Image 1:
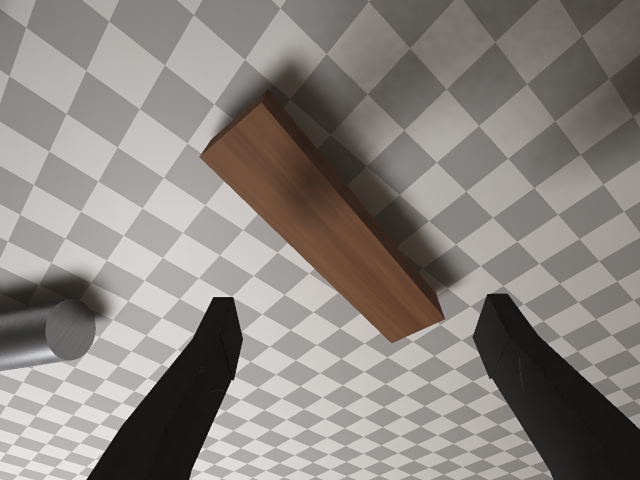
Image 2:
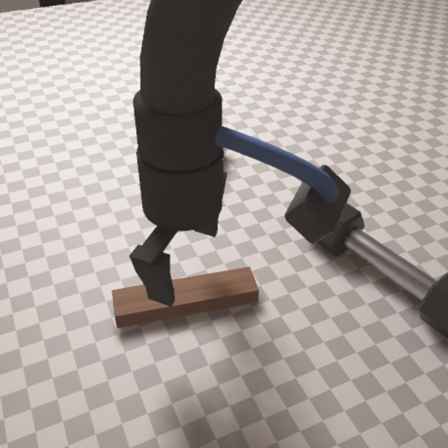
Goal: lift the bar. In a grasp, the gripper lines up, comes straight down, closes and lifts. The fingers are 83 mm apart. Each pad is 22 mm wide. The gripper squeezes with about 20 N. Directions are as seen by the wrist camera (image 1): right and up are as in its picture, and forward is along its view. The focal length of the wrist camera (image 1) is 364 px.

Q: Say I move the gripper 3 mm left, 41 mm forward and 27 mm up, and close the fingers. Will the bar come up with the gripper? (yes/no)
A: yes

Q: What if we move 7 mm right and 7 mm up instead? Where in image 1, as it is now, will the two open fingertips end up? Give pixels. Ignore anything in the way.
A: (257, 299) and (498, 297)

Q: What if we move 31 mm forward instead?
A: (254, 303) and (447, 301)
